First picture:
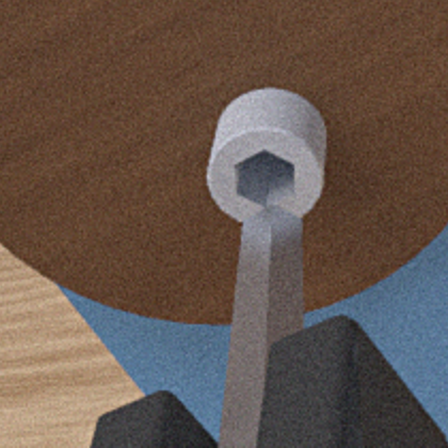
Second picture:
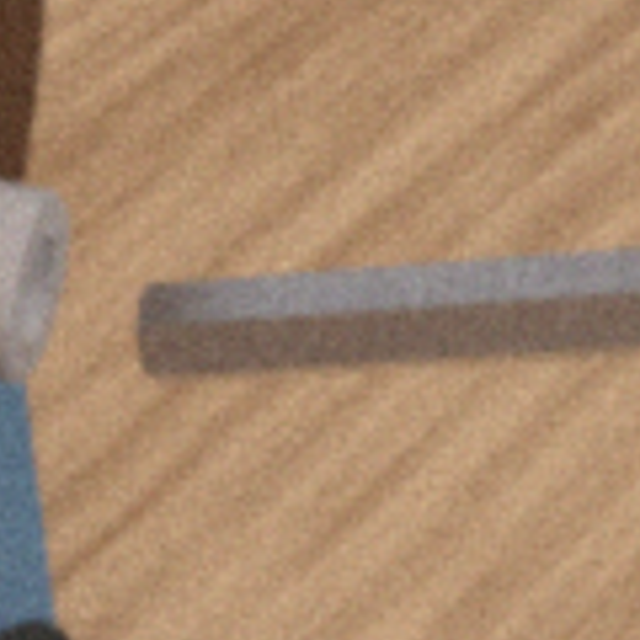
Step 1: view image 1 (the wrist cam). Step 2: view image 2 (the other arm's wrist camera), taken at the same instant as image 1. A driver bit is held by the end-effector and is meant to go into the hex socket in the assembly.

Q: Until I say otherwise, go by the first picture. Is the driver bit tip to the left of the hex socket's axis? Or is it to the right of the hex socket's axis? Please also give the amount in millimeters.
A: 2.3 mm right
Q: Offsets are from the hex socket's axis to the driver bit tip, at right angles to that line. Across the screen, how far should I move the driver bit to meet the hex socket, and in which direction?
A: 2.3 mm to the left
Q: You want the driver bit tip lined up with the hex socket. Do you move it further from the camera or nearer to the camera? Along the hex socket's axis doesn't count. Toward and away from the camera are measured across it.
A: nearer
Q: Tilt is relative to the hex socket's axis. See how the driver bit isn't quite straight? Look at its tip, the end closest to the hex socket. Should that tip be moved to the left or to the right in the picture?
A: Right
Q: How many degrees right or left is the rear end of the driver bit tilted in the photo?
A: 2° right.
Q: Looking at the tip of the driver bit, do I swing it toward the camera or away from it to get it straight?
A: Toward
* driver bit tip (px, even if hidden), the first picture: [272, 234]
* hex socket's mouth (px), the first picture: [265, 179]
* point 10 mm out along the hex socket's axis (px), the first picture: [259, 215]
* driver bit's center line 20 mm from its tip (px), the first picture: [270, 283]
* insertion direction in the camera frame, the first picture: [-0.03, -0.37, 0.93]
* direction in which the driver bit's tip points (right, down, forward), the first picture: [-0.10, -0.12, 0.99]
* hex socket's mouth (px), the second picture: [39, 287]
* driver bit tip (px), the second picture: [148, 335]
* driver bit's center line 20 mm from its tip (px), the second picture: [364, 320]
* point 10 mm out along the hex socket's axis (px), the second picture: [144, 309]
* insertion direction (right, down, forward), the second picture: [-0.95, -0.16, 0.28]
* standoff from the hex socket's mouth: 10.2 mm
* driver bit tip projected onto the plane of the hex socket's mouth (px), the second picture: [42, 313]
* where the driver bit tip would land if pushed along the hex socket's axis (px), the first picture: [277, 197]
